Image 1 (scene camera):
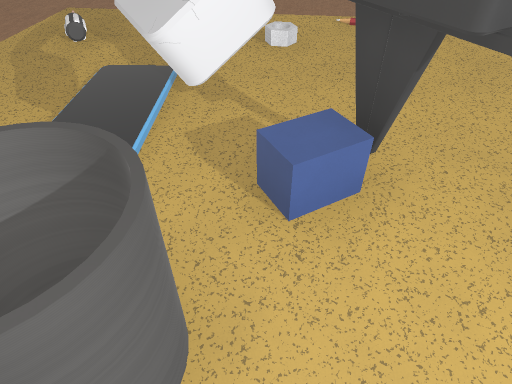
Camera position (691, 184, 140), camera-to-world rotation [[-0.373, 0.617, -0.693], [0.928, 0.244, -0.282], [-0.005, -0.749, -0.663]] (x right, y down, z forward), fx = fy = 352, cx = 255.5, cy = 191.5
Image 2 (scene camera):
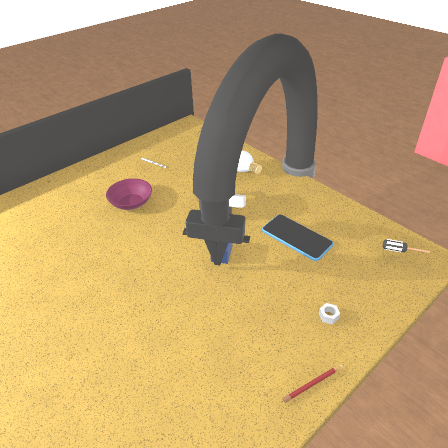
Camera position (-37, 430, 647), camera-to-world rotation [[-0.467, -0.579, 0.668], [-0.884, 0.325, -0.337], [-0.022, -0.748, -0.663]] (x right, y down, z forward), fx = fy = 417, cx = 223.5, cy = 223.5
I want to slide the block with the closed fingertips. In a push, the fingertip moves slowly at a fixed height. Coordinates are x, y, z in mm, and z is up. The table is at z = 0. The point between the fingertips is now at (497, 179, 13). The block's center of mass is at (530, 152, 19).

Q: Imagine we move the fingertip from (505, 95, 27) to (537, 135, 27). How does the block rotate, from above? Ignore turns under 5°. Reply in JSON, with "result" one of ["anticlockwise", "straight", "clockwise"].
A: {"result": "anticlockwise"}
